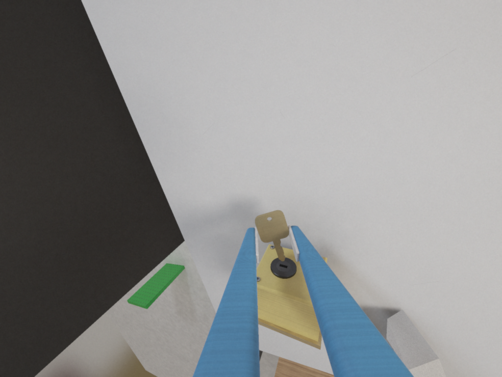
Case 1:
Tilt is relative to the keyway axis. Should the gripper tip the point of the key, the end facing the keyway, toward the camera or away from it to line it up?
Away from it

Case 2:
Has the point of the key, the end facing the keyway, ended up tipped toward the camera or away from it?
Toward the camera

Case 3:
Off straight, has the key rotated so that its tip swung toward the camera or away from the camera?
Toward the camera

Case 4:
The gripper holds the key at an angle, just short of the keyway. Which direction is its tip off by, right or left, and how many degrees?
Right, 16 degrees

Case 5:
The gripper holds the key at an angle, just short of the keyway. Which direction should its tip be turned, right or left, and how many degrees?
Left, 16 degrees

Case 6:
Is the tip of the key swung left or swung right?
It's swung right.
